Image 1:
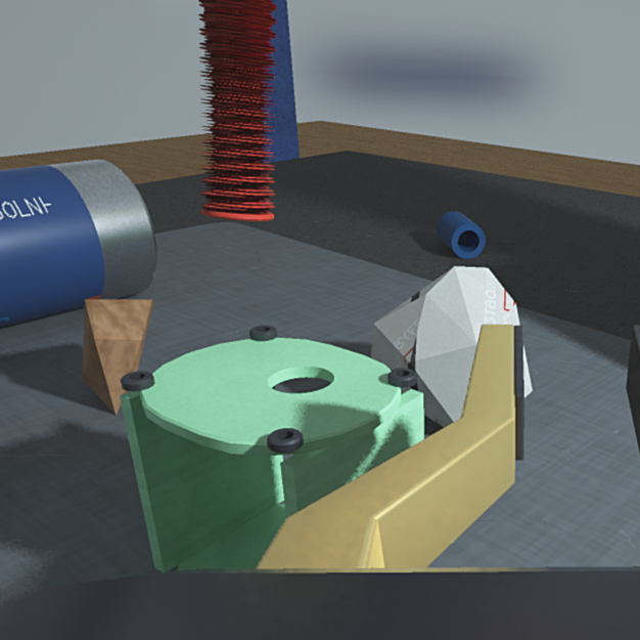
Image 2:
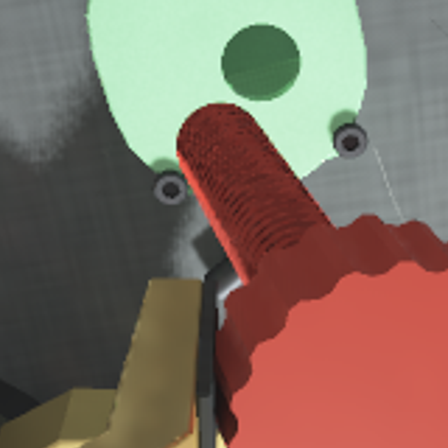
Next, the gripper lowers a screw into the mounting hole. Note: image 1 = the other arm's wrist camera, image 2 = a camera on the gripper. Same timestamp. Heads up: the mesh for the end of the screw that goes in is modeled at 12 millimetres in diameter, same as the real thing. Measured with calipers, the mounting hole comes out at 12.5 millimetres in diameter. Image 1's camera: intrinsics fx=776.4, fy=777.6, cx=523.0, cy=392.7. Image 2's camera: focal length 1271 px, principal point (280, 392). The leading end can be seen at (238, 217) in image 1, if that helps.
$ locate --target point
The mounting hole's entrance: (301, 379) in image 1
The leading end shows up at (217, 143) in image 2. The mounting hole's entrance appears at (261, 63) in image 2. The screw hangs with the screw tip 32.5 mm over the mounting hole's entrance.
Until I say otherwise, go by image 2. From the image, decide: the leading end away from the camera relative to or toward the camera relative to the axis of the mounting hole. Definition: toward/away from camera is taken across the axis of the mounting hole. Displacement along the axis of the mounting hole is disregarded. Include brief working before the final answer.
Image 2: leading end at (217, 143), mounting hole at (261, 63)
Image 1: leading end at (238, 217), mounting hole at (301, 379)
Let g be the gap along the axis, d the offset away from image 2's camera, and s the offset to the right in image 2
s ≈ -8.2 mm
In image 2 it looks 8.9 mm out along the axis: 0.35 g + 0.94 d + 0.05 s = 8.9
In image 1 it looks 28.2 mm out along the axis: 0.91 g - 0.33 d + 0.25 s = 28.2
Solving: g = 32.5 mm, d = -2.2 mm
Answer: Toward

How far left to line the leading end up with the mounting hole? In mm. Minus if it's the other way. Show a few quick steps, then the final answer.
Leading end at (217, 143), mounting hole at (261, 63)
Gap along the axis ≈ 32.5 mm
Pushed straight in, it lands at (206, 59)
Its miss has a component of 52.7 px left
Scale that way ≈ 6.42 px/mm
Offset = 52.7 / 6.42 = 8.2 mm
Answer: -8.2

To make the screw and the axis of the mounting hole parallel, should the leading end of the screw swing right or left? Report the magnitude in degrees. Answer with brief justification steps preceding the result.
Leading end at (217, 143)
50 mm back along its center line: (320, 304)
If it were straight, that would be at (242, 340)
The difference has a component of 82.5 px right
At about 9.83 px/mm, that's 82.5 / 9.83 = 8.4 mm
Its rear end leans asin(8.4 / 50) = 10° that way, so its leading end points left
Answer: Right, 10 degrees

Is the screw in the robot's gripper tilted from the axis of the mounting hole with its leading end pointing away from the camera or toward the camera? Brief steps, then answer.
Leading end at (217, 143)
50 mm back along its center line: (320, 304)
If it were straight, that would be at (242, 340)
The difference has a component of 18.0 px toward the camera
At about 8.38 px/mm, that's 18.0 / 8.38 = 2.1 mm
Its rear end leans asin(2.1 / 50) = 2° that way, so its leading end points away from the camera
Answer: Away

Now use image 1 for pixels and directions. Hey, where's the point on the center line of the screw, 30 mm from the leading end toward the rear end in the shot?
(238, 23)

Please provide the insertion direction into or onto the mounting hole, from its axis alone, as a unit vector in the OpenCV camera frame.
[-0.04, 0.90, 0.44]

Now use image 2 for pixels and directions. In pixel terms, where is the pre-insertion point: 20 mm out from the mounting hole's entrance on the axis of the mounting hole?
(272, 112)

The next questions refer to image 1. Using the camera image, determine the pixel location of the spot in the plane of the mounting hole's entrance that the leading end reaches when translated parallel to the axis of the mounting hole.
(258, 390)

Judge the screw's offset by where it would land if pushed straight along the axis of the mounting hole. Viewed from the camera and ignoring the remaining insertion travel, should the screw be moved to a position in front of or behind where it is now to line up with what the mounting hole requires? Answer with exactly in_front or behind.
behind
